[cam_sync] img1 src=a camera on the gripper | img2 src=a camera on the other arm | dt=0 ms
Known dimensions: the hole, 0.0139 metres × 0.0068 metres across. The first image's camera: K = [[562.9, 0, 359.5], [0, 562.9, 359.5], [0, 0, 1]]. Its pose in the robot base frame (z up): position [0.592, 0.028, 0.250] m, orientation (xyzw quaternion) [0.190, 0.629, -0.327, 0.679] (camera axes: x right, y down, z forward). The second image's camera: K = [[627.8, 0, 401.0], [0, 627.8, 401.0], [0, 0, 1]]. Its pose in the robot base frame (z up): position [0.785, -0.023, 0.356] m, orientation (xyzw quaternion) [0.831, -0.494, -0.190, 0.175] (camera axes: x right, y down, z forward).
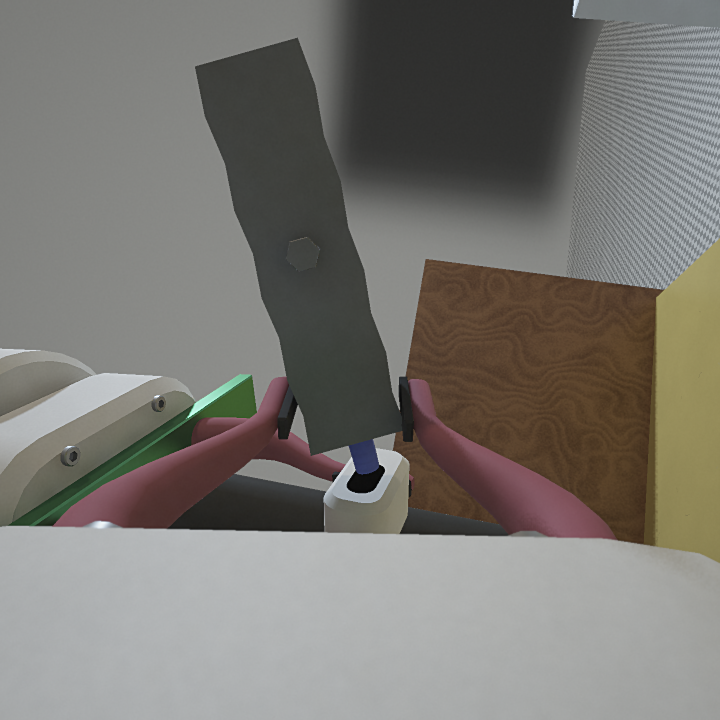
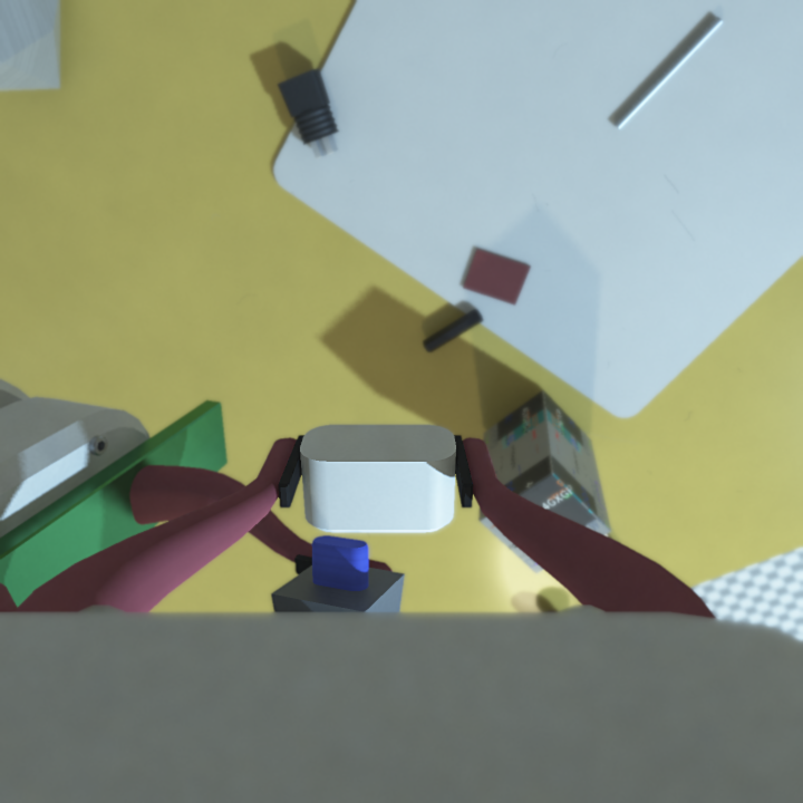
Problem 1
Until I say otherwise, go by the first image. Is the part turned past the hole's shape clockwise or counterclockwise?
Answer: counterclockwise

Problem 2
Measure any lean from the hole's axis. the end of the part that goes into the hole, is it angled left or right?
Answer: right

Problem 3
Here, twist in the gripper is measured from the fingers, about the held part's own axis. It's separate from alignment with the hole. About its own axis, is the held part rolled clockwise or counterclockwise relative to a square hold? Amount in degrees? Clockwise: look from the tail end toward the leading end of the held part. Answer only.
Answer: counterclockwise, 4 degrees

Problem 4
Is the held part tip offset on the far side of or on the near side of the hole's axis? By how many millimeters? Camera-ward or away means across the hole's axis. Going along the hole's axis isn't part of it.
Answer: near side, 6.5 mm

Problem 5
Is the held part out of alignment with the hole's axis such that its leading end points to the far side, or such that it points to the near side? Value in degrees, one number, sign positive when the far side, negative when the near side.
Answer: -5

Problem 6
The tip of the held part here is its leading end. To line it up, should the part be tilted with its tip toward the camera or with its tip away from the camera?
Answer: Tilt it 5° with its tip away from the camera.

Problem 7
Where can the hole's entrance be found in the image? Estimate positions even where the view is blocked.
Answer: (366, 477)

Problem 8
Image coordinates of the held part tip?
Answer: (366, 462)

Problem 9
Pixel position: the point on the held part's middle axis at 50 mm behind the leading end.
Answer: (301, 234)

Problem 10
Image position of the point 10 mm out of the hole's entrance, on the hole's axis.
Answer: (366, 438)

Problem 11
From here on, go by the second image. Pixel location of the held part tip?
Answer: (339, 541)

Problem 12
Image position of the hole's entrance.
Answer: (368, 515)

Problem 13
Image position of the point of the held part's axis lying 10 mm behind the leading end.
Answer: (340, 588)

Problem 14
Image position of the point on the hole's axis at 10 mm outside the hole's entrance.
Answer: (369, 557)

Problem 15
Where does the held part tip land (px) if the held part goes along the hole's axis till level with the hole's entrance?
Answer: (338, 509)

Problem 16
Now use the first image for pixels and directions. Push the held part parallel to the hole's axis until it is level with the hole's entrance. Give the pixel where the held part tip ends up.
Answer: (366, 492)
